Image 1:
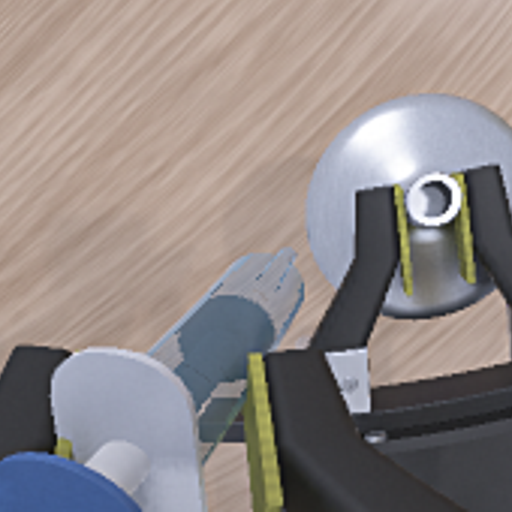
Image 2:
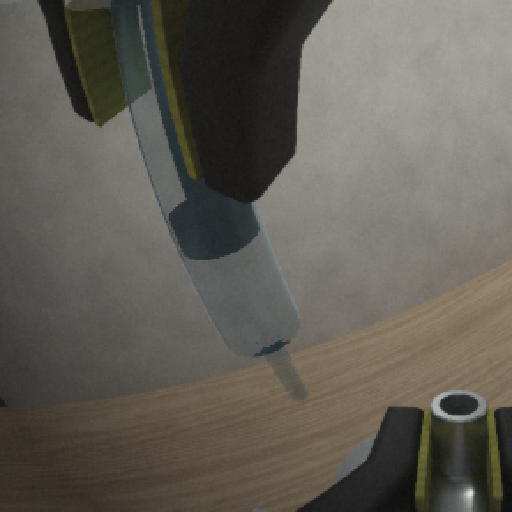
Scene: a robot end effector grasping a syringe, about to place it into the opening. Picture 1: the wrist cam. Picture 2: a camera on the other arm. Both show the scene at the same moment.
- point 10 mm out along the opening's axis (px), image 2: (459, 369)
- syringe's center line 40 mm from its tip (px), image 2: (221, 240)
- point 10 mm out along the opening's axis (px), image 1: (438, 196)
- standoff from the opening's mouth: 4 mm
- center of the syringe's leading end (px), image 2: (299, 394)
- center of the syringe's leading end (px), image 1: (287, 254)
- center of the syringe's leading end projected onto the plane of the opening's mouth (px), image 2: (302, 410)
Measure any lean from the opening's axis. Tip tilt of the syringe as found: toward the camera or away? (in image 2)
As found, the tip is tilted 17° away from the camera.
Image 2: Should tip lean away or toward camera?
toward
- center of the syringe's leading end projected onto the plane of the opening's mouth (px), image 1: (289, 254)
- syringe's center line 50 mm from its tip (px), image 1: (214, 355)
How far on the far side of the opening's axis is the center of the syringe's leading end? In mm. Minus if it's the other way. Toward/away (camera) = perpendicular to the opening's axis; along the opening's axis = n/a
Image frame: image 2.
0
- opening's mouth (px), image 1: (434, 199)
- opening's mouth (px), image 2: (459, 404)
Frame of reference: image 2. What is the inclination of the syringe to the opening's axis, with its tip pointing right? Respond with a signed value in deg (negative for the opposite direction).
12
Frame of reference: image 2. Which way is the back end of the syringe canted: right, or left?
It's canted left.
